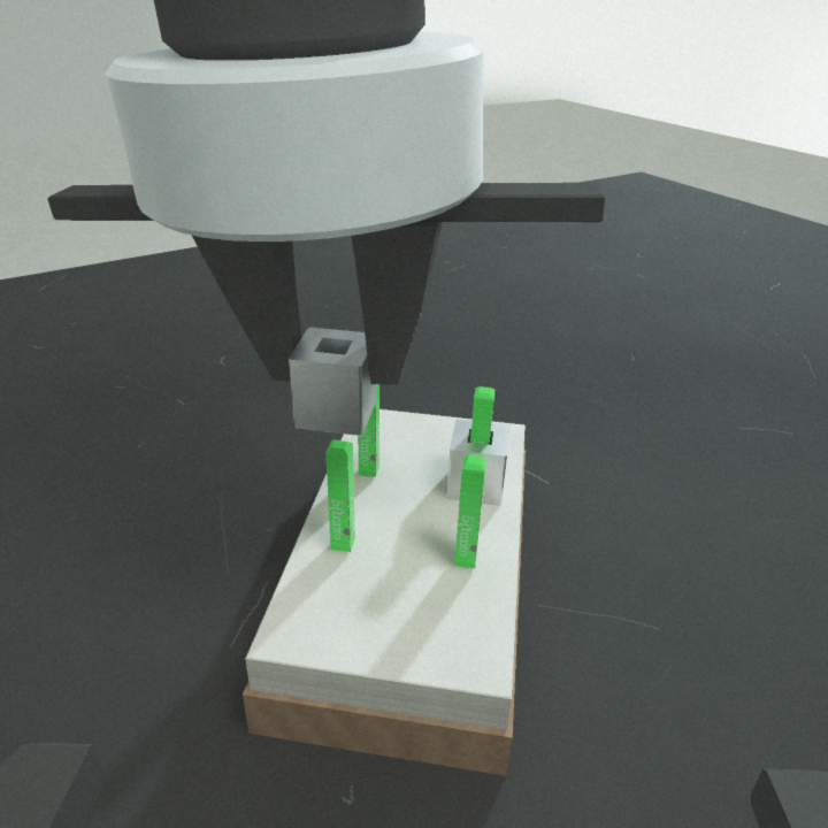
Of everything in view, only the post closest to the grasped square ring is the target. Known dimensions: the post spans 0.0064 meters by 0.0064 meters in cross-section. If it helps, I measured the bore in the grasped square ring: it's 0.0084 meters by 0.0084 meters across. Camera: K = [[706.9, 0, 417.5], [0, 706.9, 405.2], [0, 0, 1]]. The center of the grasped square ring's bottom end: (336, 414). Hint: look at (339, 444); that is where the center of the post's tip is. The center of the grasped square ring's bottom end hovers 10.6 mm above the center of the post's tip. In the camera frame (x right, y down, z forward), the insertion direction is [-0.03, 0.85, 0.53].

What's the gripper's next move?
It's lined up and straight, so push it straight on.

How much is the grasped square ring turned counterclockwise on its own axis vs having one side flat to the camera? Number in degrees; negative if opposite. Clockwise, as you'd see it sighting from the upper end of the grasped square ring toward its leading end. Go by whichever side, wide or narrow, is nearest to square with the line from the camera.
-16

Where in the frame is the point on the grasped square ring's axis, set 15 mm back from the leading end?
(334, 366)

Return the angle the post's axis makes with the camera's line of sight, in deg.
55

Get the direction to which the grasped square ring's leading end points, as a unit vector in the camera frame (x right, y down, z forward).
[-0.03, 0.85, 0.53]

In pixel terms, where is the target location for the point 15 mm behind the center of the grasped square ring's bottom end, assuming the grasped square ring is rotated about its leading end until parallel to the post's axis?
(334, 366)

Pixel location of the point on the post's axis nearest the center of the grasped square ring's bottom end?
(338, 413)

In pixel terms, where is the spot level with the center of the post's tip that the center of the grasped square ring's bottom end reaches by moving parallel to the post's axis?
(337, 445)

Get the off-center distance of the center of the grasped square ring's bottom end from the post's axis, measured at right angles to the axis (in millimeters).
1
